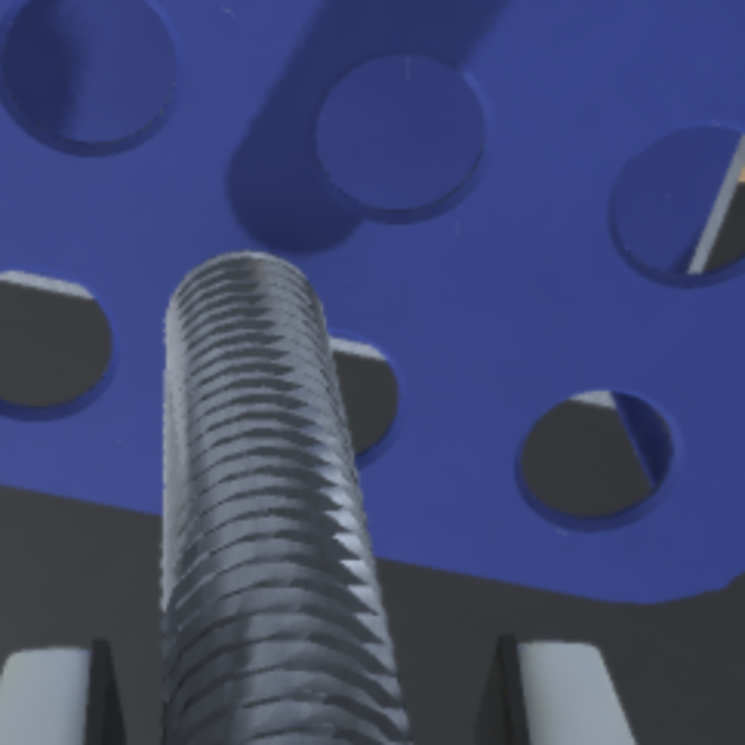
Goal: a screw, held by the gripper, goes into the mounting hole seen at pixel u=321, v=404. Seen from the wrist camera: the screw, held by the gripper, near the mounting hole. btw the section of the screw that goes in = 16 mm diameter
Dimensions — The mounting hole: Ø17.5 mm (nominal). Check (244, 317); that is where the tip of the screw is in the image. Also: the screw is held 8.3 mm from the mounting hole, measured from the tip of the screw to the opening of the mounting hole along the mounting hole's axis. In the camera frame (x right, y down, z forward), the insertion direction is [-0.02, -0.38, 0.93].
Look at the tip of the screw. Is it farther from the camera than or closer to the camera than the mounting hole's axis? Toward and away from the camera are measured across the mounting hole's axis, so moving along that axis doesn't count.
closer
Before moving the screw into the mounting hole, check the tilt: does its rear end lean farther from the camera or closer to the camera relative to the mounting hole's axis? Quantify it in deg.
1° closer
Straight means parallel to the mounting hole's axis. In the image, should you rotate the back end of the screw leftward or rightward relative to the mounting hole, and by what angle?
Leftward, 3°
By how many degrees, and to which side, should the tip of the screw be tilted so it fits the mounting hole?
3° to the right
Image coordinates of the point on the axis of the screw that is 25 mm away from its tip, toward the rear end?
(257, 455)
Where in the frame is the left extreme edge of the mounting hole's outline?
(243, 408)
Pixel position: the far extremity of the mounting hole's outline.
(323, 471)
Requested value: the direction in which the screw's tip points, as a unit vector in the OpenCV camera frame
[-0.07, -0.36, 0.93]
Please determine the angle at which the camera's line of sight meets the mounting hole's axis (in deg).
32
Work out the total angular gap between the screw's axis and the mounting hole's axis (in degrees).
3
